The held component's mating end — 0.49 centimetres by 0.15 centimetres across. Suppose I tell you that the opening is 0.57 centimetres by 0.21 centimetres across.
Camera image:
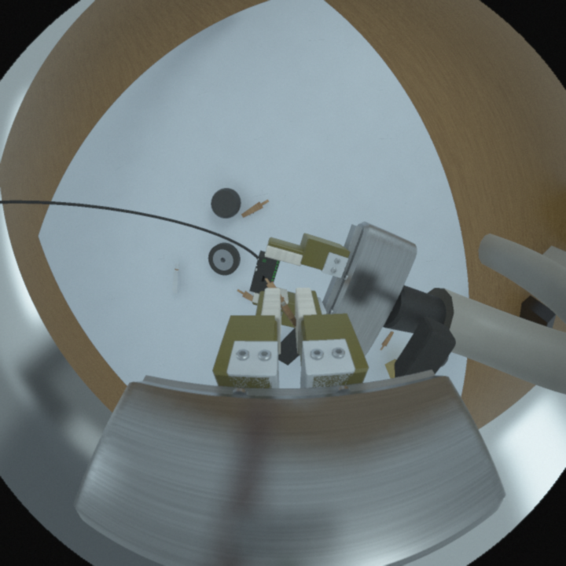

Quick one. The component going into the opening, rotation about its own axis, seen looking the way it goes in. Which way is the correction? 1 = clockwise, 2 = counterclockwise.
1
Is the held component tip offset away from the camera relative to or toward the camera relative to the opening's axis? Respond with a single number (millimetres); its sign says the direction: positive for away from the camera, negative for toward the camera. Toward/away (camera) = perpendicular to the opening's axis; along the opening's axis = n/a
-2.7
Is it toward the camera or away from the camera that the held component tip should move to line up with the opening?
away
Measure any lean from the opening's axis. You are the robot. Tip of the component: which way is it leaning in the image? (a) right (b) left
b
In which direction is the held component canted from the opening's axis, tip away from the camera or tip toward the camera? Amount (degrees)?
toward, 4°
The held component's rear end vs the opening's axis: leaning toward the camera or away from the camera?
away
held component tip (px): (267, 280)
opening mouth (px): (263, 278)
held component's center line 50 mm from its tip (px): (294, 321)
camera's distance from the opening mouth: 16.7 cm
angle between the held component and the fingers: 21°
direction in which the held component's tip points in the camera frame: [-0.35, -0.44, 0.83]
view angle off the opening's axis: 22°
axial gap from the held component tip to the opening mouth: 9.2 mm
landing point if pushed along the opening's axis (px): (267, 276)
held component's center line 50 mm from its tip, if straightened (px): (262, 315)
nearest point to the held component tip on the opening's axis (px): (262, 283)
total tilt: 21°
